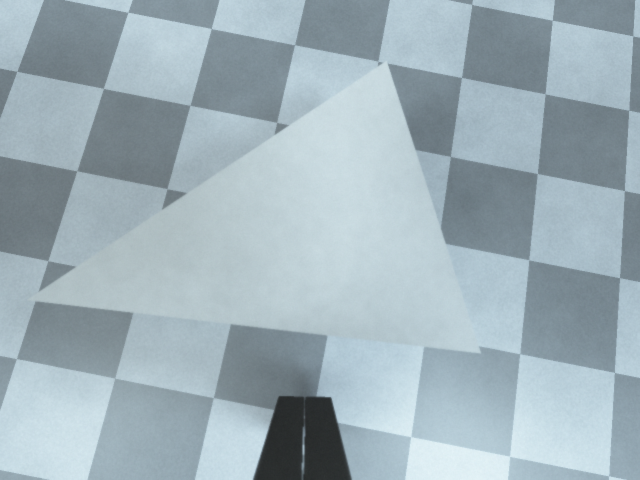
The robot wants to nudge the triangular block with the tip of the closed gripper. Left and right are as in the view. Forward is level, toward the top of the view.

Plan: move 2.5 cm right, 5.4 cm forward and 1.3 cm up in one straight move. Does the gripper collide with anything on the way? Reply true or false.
true

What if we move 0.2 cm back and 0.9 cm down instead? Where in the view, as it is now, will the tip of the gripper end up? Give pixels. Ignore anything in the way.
(304, 424)

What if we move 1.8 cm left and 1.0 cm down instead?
(242, 417)
